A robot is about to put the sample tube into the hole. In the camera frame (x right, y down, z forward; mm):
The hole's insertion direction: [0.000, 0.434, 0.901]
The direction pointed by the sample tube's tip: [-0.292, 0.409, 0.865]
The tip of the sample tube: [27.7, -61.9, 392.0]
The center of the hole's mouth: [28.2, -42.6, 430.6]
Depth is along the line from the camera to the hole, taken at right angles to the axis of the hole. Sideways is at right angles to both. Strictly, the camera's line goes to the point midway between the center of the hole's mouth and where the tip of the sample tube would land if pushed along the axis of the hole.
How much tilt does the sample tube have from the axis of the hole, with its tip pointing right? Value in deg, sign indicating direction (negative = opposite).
-17
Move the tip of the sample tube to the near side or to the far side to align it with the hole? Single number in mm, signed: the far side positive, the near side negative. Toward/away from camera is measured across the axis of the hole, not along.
-0.7
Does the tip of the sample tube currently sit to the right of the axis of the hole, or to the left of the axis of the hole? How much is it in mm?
0.5 mm left
